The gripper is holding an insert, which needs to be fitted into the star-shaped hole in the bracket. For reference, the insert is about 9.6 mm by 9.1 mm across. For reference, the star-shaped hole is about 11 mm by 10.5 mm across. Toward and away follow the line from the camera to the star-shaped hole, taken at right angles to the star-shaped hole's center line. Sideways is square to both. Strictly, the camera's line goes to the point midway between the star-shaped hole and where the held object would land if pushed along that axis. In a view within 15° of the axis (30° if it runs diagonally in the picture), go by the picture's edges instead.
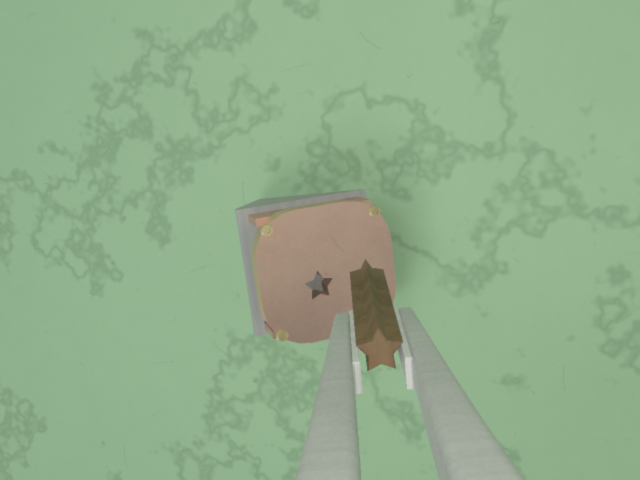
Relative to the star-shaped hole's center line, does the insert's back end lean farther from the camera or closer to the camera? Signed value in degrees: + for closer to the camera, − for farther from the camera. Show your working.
Leading end at [366, 275]
50 mm back along its center line: [377, 338]
If it were straight, that would be at [448, 318]
The difference has a component of 44.3 px closer to the camera
At about 4.15 px/mm, that's 44.3 / 4.15 = 10.7 mm
Its back end leans asin(10.7 / 50) = 12° that way, so its leading end points farther from the camera
=> 12
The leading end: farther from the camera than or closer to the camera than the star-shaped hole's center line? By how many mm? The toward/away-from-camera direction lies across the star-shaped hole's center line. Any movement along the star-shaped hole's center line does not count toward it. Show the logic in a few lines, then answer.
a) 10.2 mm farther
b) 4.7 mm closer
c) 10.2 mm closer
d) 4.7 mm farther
Leading end at [366, 275], star-shaped hole at [319, 285]
Gap along the axis ≈ 56.4 mm
Pushed straight in, it lands at [312, 246]
Its miss has a component of 26.4 px closer to the camera
Scale that way ≈ 2.58 px/mm
Offset = 26.4 / 2.58 = 10.2 mm
=> c
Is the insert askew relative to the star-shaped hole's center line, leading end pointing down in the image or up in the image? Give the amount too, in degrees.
up, 13 deg
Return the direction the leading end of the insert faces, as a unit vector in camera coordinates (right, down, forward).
[0.01, -0.21, 0.98]
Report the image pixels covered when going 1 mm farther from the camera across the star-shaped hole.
2.5
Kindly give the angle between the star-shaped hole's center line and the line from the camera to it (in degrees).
20 deg
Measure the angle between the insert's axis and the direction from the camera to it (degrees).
16 deg
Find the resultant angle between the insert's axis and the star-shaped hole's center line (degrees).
18 deg
